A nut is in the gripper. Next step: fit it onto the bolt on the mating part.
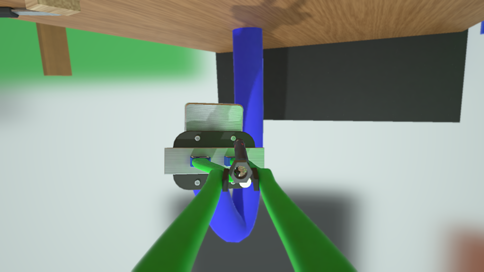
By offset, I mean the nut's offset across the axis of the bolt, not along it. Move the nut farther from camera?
Yes
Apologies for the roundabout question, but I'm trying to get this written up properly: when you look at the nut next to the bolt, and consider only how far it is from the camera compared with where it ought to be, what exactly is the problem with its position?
It's too close to the camera
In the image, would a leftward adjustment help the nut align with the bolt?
No
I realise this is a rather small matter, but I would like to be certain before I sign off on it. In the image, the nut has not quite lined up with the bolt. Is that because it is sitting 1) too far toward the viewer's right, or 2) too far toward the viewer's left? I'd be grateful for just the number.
2
